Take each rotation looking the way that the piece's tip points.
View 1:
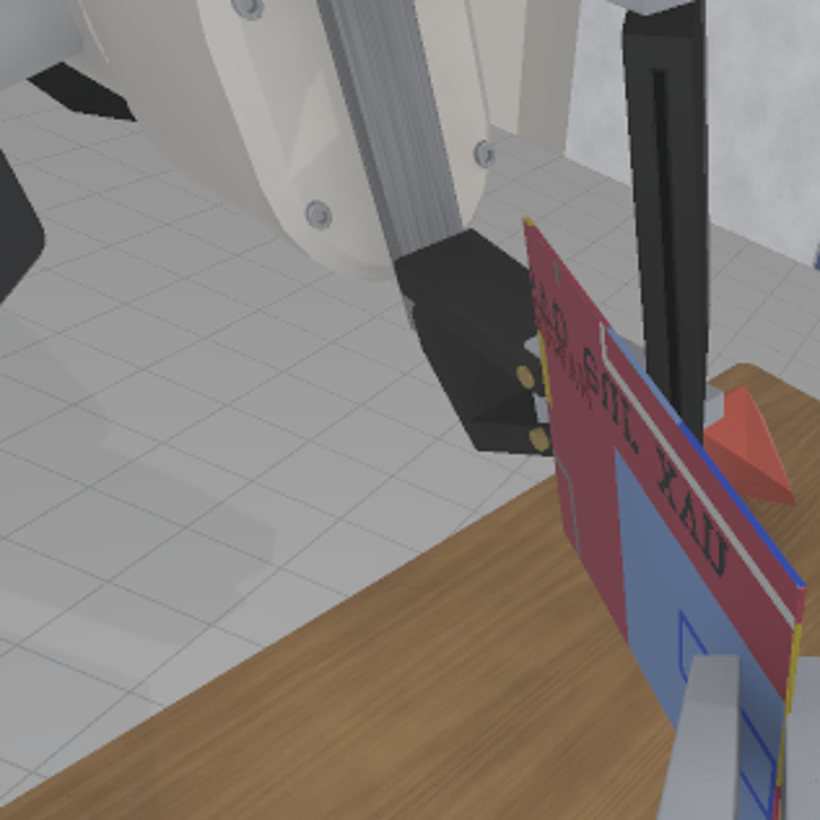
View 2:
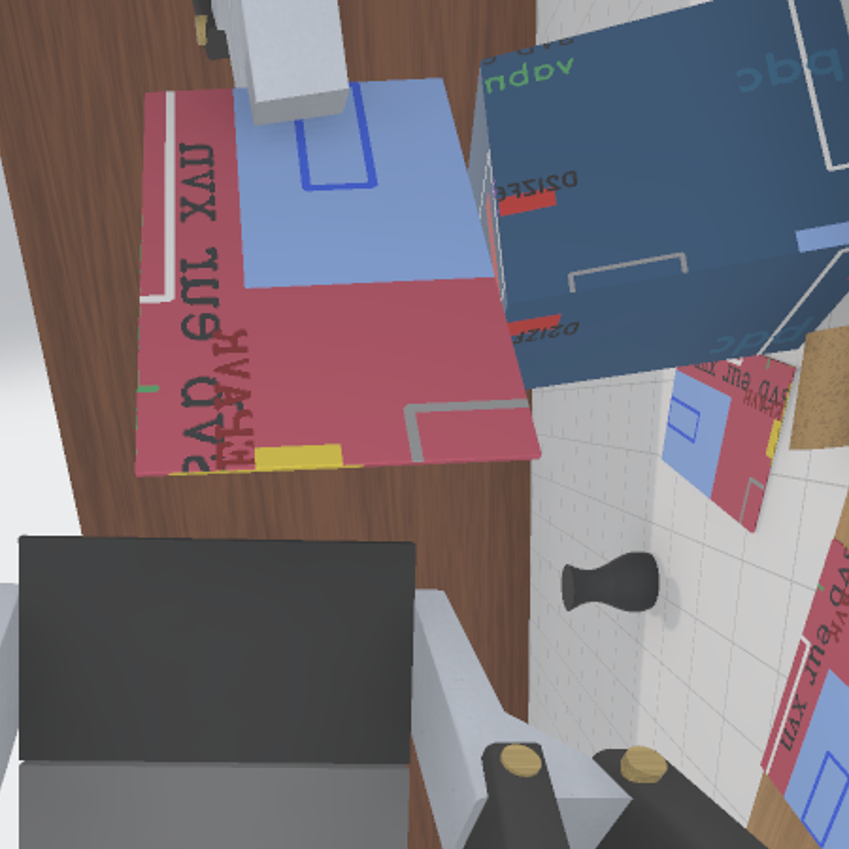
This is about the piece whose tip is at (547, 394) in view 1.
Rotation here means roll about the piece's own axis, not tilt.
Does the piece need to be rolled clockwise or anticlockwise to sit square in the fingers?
anticlockwise
